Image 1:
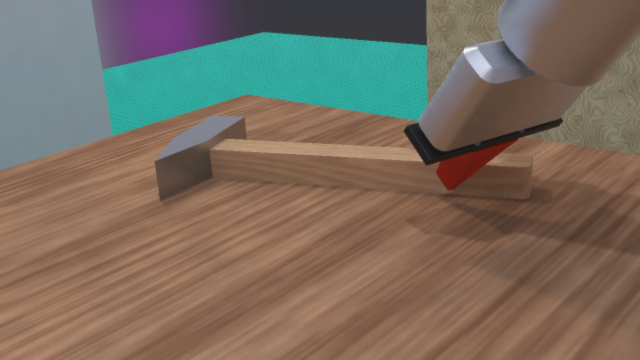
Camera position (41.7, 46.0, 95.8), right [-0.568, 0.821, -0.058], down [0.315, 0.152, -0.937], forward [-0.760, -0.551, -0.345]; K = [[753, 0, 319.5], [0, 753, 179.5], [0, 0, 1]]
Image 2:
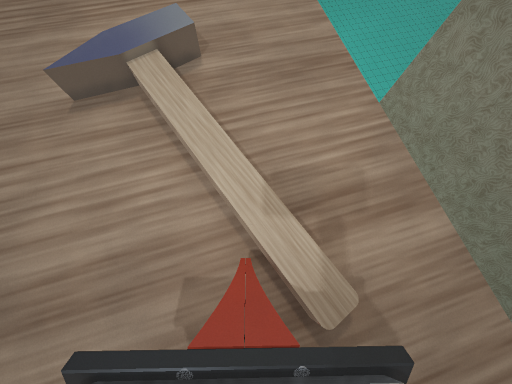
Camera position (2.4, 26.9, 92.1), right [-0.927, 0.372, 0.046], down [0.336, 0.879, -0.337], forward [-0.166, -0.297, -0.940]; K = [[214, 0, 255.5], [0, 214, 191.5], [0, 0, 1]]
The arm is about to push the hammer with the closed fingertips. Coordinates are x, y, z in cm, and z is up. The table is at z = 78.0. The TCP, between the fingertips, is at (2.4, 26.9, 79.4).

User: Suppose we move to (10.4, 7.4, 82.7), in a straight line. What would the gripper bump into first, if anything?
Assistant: Nothing

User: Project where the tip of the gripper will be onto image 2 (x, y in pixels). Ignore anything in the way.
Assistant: (12, 8)

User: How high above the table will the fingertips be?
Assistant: 4.7 cm

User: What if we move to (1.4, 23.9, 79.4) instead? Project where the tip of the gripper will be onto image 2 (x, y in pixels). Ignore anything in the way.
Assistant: (242, 212)

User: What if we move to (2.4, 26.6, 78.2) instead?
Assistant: (244, 263)

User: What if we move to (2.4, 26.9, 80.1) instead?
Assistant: (245, 267)

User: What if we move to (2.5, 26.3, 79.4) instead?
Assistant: (239, 259)
